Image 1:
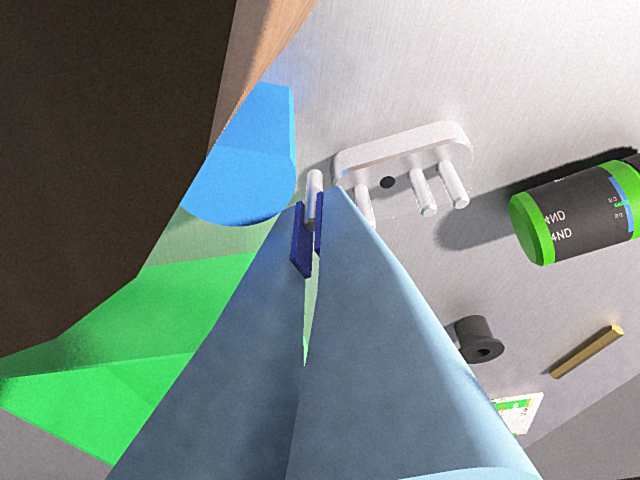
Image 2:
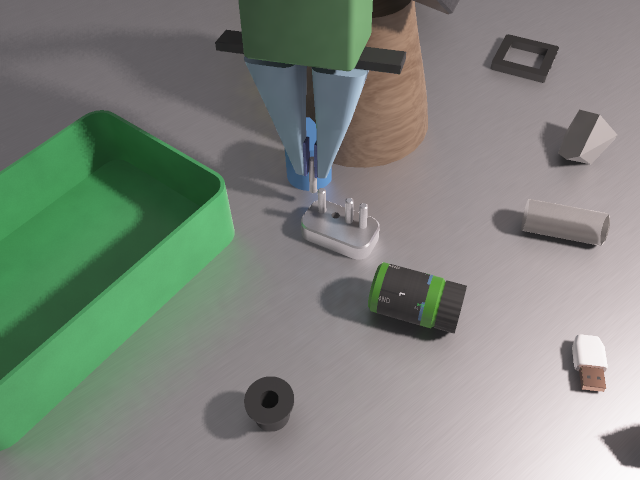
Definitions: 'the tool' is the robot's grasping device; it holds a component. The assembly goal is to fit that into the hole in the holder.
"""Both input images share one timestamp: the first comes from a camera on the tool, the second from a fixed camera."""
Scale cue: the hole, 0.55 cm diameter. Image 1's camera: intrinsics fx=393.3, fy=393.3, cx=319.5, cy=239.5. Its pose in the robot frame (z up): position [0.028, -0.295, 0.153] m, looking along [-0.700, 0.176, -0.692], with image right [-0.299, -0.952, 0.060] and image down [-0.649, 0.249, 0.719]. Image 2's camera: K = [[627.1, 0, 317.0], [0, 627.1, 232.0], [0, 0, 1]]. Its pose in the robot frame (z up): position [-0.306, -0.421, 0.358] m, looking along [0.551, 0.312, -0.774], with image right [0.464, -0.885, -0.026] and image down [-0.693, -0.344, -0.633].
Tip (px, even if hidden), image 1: (315, 174)
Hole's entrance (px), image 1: (387, 182)
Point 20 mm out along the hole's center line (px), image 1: (398, 221)
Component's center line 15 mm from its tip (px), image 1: (313, 199)
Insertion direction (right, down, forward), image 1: [-0.06, -0.72, 0.69]
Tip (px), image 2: (313, 191)
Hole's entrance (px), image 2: (335, 215)
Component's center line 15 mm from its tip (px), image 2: (312, 174)
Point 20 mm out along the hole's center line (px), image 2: (335, 194)
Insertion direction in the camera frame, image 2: [0.03, 0.63, 0.77]
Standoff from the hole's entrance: 0 mm
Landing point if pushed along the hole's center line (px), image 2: (313, 191)
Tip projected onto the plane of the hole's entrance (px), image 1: (314, 174)

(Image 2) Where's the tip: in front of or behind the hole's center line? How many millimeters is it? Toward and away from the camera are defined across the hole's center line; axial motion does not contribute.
22 mm behind

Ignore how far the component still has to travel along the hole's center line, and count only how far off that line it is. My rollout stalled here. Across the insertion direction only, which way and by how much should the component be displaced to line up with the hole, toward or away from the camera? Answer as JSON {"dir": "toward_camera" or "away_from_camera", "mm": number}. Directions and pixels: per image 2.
{"dir": "toward_camera", "mm": 22}

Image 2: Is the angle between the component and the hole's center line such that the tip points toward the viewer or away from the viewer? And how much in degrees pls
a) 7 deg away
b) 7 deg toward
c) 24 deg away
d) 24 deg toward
b

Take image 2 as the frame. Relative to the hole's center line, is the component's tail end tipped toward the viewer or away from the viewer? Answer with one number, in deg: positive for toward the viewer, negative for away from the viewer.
-7

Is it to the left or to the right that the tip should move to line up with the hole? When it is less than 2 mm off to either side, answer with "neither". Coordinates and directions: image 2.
Right

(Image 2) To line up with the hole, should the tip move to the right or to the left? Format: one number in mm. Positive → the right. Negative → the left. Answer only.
14

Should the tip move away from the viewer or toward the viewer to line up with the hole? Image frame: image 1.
Away

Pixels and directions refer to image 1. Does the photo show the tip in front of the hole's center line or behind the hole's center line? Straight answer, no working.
In front
